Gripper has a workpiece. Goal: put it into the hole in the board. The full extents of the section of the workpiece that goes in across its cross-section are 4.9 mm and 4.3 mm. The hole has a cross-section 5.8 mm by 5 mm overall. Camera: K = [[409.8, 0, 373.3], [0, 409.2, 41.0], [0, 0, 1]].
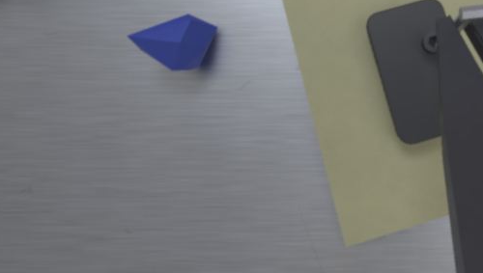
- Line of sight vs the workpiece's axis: 17°

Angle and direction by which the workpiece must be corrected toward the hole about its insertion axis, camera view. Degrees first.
9° counterclockwise

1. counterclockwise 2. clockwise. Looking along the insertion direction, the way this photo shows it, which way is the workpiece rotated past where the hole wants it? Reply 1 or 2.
2

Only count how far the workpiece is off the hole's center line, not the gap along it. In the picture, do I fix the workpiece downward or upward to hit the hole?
Fix it upward in the picture.
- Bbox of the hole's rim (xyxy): [428, 35, 440, 47]

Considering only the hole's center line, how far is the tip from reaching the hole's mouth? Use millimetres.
Can't tell exactly from nearly end-on: about 0 to 16 mm. A look from the side would help.
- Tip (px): (439,46)
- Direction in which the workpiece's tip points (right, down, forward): [-0.03, 0.23, 0.97]
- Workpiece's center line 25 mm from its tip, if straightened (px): (451,37)

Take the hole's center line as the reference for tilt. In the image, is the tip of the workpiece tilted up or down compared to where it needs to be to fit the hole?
down

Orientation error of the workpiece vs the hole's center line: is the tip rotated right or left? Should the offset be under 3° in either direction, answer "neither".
neither

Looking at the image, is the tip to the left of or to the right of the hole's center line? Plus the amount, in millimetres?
Right, 2.3 mm

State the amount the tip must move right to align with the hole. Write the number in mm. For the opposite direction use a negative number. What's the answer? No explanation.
-2.3
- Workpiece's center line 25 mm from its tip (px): (451,32)
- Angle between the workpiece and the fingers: 46°
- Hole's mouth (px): (434,41)
